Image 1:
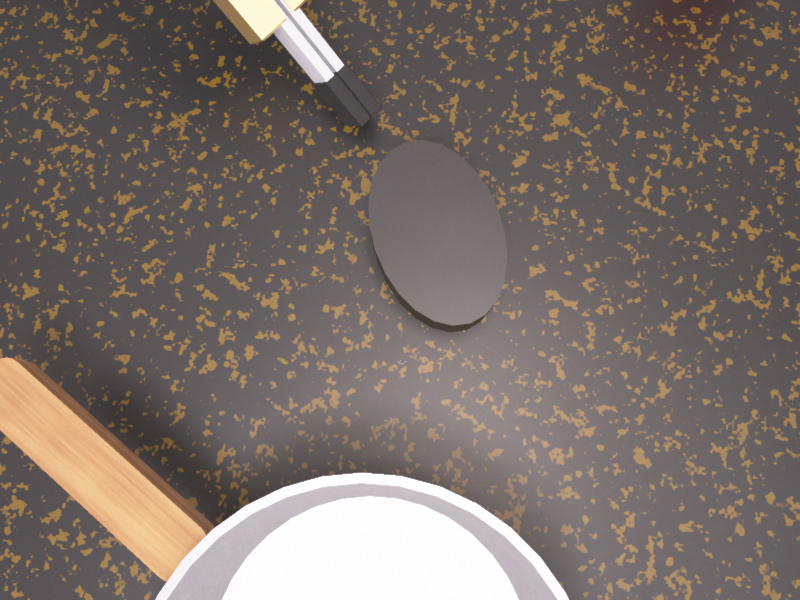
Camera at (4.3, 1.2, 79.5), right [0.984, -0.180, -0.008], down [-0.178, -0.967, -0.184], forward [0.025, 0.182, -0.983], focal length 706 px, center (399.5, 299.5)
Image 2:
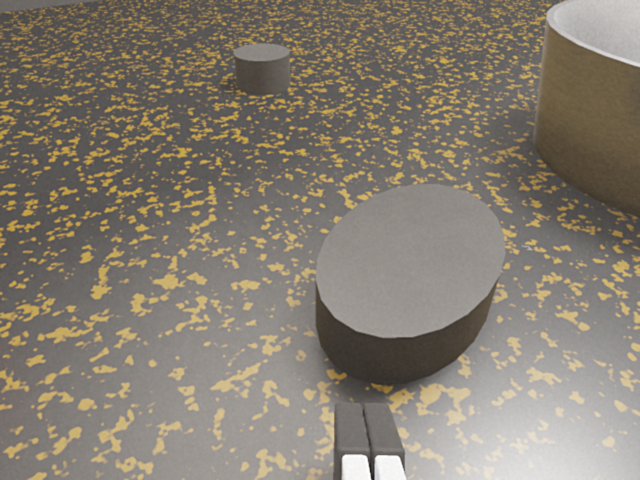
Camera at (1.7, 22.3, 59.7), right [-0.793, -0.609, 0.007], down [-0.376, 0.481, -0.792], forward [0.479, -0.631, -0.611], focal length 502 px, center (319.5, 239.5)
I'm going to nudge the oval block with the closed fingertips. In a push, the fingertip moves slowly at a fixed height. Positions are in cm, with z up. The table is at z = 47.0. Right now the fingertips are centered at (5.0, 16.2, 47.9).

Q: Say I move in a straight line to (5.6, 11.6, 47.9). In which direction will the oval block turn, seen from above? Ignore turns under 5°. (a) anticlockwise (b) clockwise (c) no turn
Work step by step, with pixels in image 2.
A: The push goes from (361, 444) to (425, 326).
In image 2, it goes mostly up.
The center of mass is at (410, 269).
The push's line passes right of the center of mass.
Pushing up, right of the center of mass, turns it counterclockwise.
Answer: a

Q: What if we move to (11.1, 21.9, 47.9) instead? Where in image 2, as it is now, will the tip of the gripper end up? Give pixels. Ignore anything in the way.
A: (13, 477)

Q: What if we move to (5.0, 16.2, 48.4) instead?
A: (362, 433)
